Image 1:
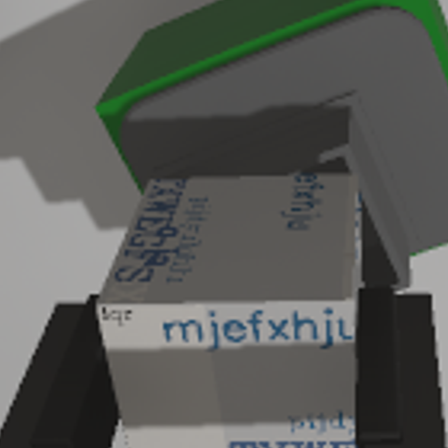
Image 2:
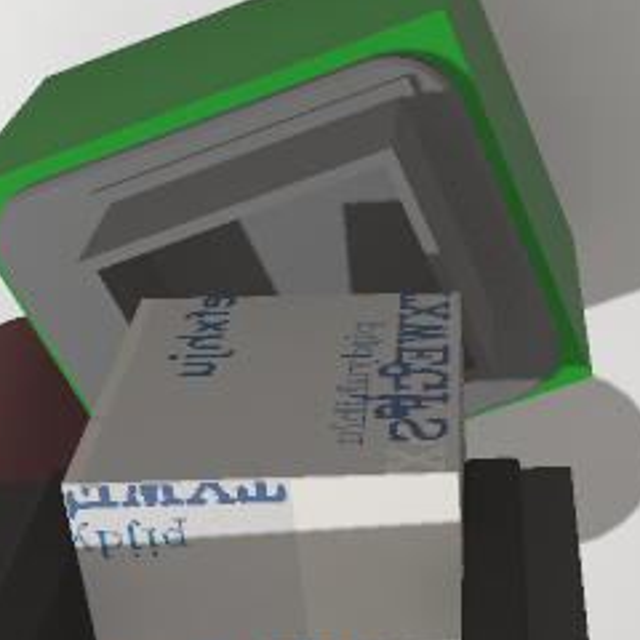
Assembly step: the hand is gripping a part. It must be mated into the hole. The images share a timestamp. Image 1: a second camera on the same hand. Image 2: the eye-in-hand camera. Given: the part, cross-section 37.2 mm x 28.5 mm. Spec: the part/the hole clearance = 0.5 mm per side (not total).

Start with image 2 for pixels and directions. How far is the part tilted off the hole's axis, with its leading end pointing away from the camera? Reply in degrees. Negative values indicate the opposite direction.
0

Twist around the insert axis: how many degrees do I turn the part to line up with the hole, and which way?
20°, counterclockwise

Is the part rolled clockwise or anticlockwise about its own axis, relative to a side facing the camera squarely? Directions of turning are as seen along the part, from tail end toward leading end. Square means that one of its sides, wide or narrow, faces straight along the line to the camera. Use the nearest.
anticlockwise

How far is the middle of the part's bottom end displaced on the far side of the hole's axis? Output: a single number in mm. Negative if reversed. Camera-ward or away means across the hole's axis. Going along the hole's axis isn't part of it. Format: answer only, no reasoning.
5.6

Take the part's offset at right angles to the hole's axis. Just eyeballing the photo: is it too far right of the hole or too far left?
It's too far right.

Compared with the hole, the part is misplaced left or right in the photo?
Right
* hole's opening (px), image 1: [280, 253]
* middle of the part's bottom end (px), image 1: [259, 246]
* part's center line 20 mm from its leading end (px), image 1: [246, 307]
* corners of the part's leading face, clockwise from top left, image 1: [150, 179], [358, 173], [363, 309], [170, 313]
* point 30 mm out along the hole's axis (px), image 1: [267, 344]
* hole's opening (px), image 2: [292, 320]
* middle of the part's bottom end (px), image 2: [313, 399]
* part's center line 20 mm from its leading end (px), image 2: [298, 487]
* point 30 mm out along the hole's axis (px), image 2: [262, 445]
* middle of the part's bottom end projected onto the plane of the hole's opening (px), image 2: [320, 366]
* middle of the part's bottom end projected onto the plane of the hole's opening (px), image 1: [263, 223]

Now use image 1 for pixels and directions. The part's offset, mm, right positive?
-4.2 mm

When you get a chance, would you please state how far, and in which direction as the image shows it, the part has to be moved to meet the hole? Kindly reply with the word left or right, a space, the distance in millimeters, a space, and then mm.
right 4.2 mm
